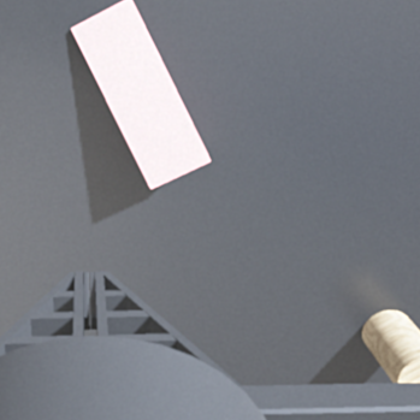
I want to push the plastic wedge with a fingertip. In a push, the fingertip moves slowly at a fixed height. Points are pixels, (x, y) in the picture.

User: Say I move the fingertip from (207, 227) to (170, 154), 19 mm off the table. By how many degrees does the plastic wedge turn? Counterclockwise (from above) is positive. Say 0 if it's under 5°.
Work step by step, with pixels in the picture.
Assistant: In the picture, it goes mostly up.
The center of mass is at (149, 112). Projected to the push's height, it's at (151, 116).
The push's line passes through the center of mass.
Pushing up, through the center of mass, slides it with almost no turn.
Answer: 0
